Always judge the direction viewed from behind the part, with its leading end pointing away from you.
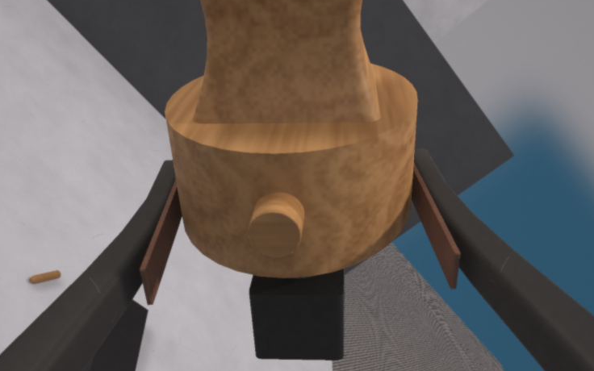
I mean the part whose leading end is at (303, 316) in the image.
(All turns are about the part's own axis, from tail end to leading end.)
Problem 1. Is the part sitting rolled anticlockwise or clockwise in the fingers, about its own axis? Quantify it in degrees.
clockwise, 6°
